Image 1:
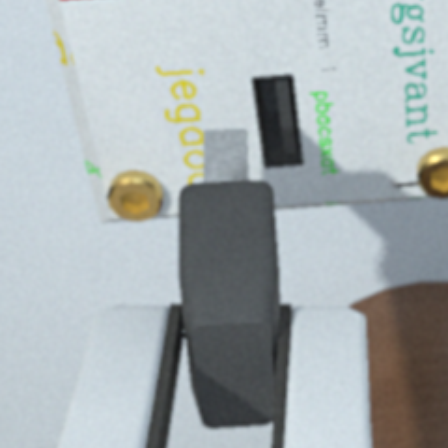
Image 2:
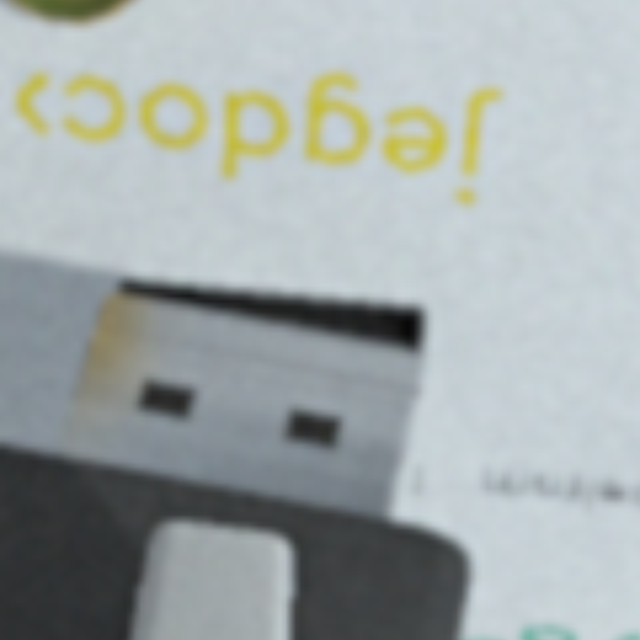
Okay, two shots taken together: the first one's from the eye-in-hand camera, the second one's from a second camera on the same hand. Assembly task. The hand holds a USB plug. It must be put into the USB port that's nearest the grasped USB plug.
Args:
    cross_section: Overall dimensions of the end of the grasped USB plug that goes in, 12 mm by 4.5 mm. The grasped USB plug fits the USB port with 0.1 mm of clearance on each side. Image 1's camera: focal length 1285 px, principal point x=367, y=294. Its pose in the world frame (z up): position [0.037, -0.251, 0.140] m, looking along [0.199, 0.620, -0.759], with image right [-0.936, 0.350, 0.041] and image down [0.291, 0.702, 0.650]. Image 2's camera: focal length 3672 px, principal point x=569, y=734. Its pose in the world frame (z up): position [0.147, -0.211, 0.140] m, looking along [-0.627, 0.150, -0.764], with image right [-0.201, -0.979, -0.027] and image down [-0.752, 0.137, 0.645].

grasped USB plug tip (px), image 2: x=258, y=366
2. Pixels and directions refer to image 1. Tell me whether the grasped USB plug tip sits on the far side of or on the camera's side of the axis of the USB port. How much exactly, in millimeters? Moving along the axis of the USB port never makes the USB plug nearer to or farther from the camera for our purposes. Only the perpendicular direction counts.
far side, 1 mm
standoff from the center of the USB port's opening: 9 mm
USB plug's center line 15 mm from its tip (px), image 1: x=231, y=269
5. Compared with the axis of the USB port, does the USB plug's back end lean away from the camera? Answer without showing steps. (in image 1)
yes
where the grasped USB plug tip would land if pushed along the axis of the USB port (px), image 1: x=231, y=124
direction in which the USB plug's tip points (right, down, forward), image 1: [-0.10, -0.69, 0.71]
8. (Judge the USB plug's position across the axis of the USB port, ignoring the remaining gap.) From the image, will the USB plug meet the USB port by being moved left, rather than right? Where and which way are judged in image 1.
No
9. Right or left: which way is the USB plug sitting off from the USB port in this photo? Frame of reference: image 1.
left
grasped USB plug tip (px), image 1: x=227, y=173
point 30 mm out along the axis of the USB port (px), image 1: x=274, y=297
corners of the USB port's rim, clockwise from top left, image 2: x=118, y=276, x=428, y=305, x=420, y=403, x=116, y=375
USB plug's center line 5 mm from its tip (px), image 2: x=236, y=450
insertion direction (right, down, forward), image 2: [0.03, -0.64, 0.76]
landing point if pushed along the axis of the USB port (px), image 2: x=280, y=229
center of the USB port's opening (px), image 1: x=278, y=122
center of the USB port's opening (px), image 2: x=271, y=340
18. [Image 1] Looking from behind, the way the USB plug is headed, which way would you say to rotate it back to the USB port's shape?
Counterclockwise.
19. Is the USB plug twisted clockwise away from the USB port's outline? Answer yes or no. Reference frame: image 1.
Yes
